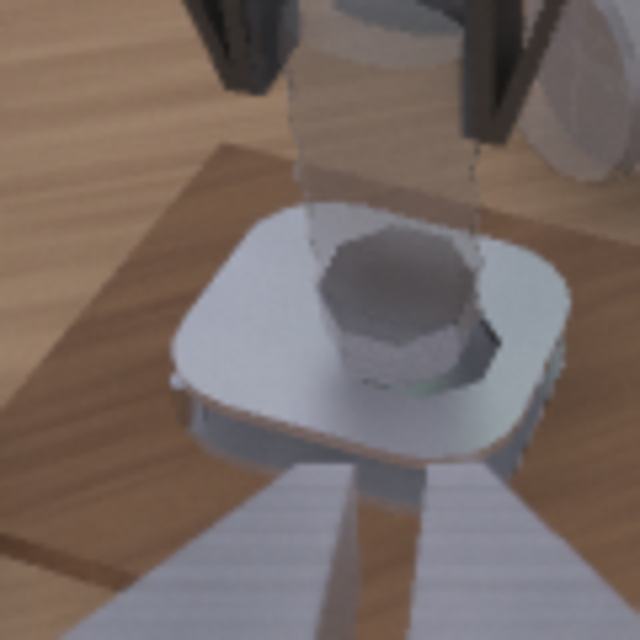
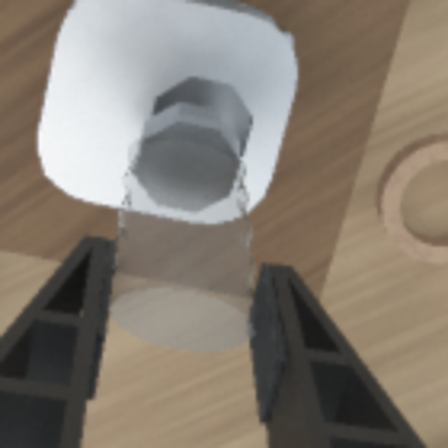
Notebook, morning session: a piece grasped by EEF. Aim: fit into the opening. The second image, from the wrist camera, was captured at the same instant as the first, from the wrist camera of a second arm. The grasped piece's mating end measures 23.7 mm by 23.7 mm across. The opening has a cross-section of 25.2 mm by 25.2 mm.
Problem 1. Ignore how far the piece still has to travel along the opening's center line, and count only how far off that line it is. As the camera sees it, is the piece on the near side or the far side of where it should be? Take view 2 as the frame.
the far side
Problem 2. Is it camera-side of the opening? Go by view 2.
No.
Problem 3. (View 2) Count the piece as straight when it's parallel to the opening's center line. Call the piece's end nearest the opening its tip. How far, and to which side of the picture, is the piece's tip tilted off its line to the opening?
4° to the right
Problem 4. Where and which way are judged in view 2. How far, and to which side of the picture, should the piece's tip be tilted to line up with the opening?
4° to the left
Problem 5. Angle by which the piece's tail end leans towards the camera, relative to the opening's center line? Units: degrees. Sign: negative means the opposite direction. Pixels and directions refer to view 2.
-9
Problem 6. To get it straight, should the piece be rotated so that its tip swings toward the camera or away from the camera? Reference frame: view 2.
Away from the camera
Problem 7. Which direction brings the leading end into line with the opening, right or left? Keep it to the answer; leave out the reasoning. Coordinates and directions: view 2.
right
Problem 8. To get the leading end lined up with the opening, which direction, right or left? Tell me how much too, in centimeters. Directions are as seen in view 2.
right, 0.33 cm
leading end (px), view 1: x=402, y=340
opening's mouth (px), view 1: x=421, y=342
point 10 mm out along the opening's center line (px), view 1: x=423, y=297
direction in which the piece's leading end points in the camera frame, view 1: [0.01, 0.60, 0.80]
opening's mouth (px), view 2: x=200, y=127
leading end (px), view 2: x=188, y=137
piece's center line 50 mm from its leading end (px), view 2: x=184, y=262
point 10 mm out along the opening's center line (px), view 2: x=202, y=141
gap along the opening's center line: 0.18 cm
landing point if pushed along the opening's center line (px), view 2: x=187, y=135
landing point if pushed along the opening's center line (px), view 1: x=401, y=348
